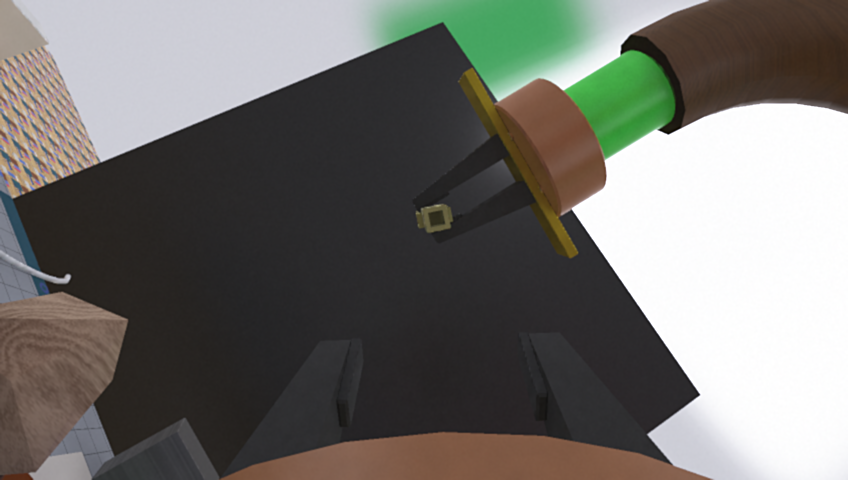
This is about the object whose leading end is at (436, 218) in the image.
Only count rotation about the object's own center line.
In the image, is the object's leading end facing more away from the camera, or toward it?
toward
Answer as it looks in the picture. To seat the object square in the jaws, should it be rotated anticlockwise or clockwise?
anticlockwise
